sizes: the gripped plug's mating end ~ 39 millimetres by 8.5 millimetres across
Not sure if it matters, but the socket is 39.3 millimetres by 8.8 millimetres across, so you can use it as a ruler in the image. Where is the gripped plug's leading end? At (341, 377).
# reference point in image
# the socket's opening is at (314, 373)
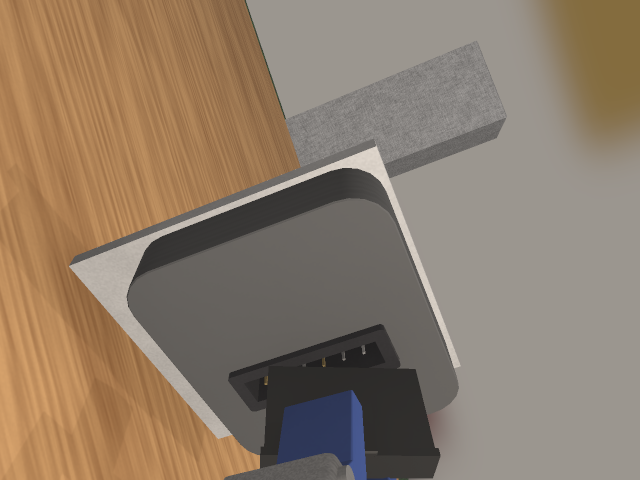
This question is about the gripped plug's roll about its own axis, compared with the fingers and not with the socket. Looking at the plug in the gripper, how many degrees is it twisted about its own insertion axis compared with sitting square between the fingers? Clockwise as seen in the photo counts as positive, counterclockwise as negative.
27°
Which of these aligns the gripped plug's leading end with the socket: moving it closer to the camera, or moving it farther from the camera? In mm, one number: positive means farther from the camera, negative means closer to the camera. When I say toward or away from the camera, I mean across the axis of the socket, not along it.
3
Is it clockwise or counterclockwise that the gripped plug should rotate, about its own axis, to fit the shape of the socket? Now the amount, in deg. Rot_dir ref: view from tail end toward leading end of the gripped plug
27° counterclockwise
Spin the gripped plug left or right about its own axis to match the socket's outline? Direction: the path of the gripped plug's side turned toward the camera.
left
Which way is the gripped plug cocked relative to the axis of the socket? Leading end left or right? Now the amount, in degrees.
0°
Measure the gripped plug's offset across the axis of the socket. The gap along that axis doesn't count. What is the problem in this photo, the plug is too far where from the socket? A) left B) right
B
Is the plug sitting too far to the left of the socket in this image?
No
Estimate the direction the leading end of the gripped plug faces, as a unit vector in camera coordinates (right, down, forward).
[-0.04, -0.56, 0.83]
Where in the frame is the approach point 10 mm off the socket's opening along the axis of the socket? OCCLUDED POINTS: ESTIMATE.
(314, 402)
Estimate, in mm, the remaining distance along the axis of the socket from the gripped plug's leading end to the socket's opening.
5 mm
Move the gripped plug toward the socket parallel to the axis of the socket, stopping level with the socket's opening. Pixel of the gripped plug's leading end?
(340, 363)
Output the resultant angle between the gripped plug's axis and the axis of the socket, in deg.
1
